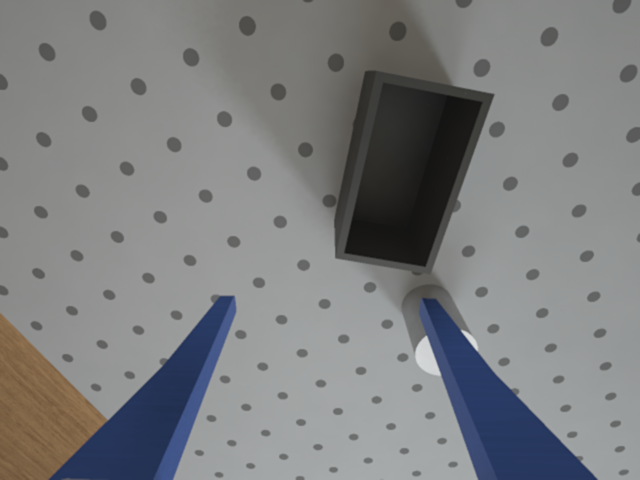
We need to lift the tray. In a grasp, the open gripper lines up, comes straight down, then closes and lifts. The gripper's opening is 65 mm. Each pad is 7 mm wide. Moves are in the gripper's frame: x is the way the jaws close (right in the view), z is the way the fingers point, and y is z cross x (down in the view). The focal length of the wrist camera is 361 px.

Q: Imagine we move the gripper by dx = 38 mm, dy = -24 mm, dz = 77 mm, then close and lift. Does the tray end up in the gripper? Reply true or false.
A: true
